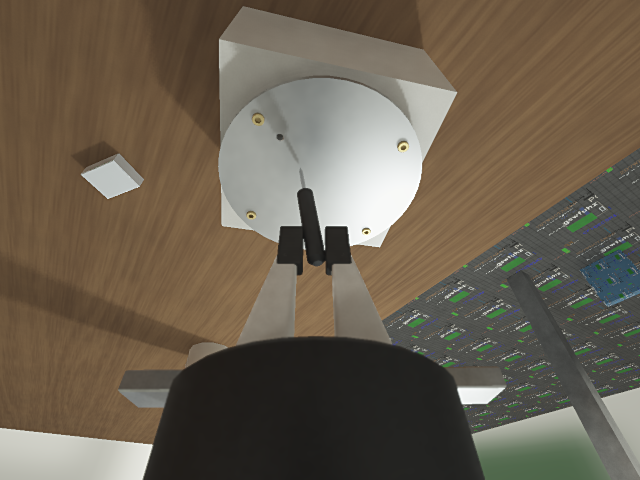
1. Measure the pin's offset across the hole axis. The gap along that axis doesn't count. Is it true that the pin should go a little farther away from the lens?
No
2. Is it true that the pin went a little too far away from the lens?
Yes
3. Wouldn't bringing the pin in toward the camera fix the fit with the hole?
Yes
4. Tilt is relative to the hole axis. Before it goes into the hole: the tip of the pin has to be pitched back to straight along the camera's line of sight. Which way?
Away from the lens
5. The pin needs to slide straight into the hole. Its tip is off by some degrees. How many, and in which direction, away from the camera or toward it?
4 degrees, toward the camera.
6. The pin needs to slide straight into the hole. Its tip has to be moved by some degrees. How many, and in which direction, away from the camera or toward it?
4 degrees, away from the camera.
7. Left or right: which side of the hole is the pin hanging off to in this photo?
right
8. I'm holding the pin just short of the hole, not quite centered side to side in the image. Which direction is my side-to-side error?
Rightward.
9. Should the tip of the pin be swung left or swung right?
It should be swung right.
